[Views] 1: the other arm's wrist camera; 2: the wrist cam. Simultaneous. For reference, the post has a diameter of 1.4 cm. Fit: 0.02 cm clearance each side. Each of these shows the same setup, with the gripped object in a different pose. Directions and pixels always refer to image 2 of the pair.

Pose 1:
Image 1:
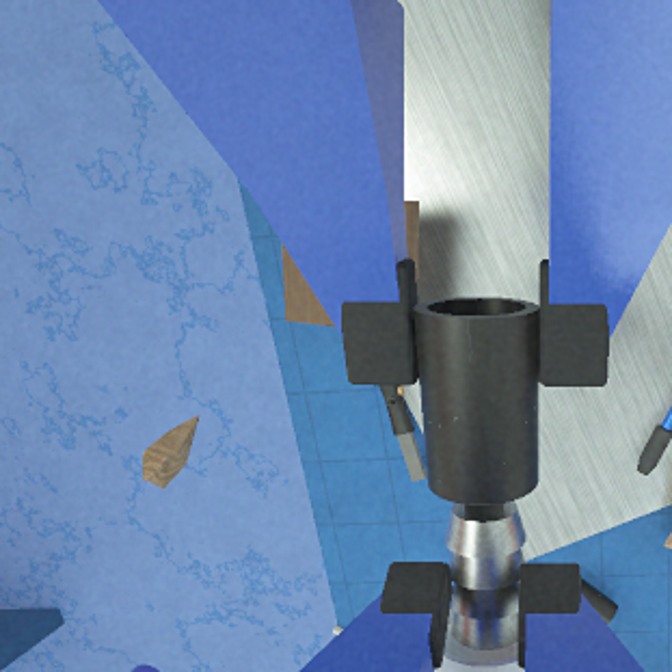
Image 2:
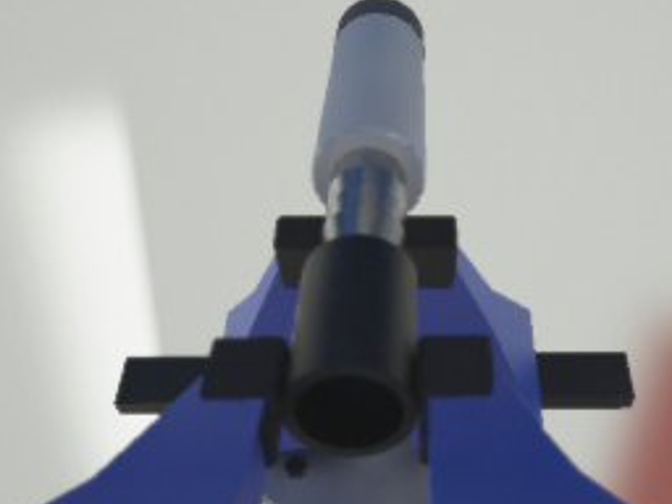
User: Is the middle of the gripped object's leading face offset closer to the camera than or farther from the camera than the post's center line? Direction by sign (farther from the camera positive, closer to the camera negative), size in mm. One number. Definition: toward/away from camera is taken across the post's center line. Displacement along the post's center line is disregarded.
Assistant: 0.0
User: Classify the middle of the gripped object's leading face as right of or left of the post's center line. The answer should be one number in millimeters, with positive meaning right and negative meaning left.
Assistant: 0.0

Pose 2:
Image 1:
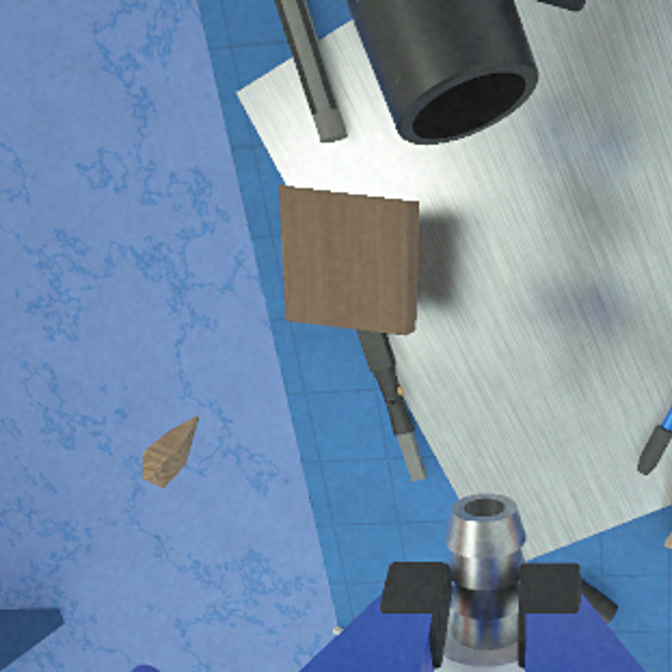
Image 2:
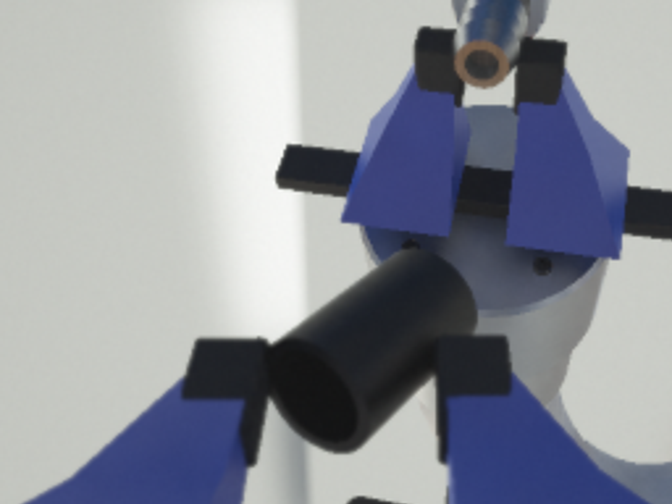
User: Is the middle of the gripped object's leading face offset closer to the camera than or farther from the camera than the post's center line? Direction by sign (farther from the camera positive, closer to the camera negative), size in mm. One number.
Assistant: 7.1
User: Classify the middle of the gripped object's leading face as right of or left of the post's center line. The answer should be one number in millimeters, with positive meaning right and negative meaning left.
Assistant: 2.1

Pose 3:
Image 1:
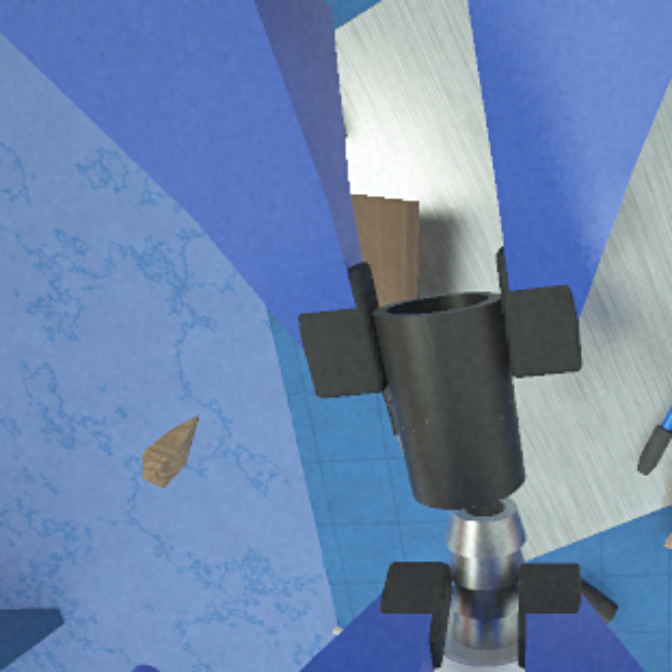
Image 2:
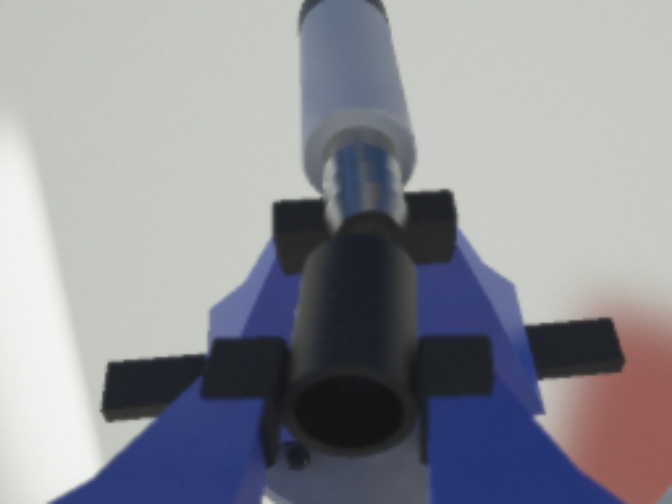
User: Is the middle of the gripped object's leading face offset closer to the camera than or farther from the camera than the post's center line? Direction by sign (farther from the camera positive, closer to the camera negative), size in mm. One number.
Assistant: 3.5
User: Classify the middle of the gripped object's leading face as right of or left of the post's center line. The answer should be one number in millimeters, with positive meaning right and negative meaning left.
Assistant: -2.0

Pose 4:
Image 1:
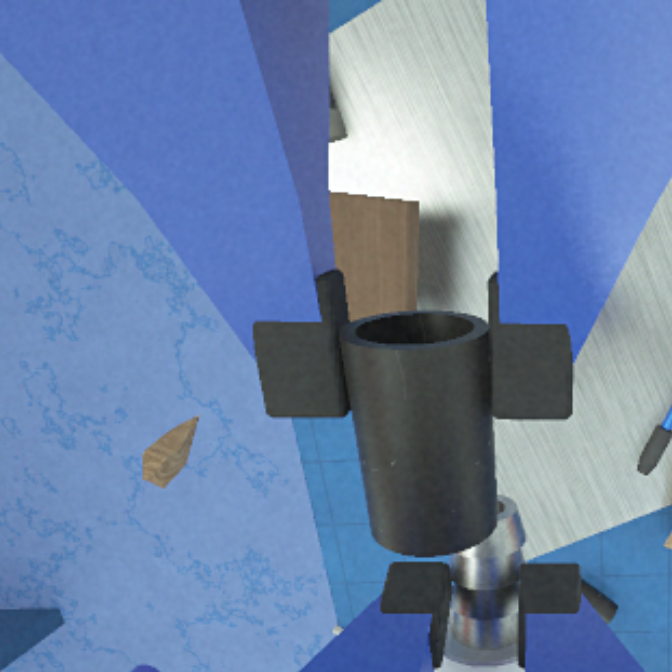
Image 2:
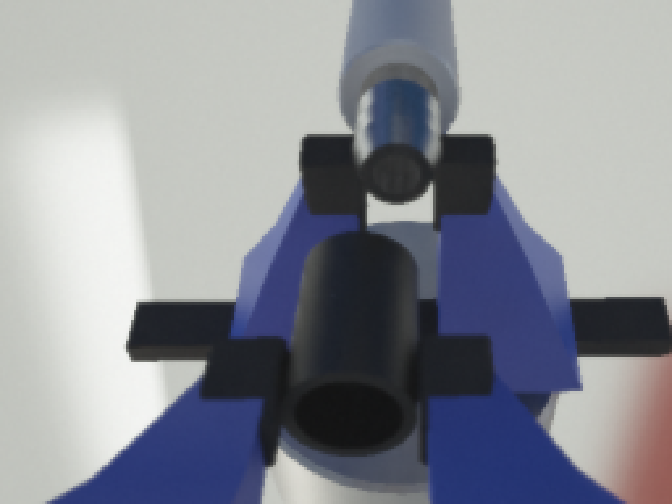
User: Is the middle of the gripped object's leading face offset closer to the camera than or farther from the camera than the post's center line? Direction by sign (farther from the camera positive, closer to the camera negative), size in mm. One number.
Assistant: 15.5
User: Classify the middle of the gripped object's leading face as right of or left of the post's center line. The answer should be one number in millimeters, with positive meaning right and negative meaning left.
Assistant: -4.4
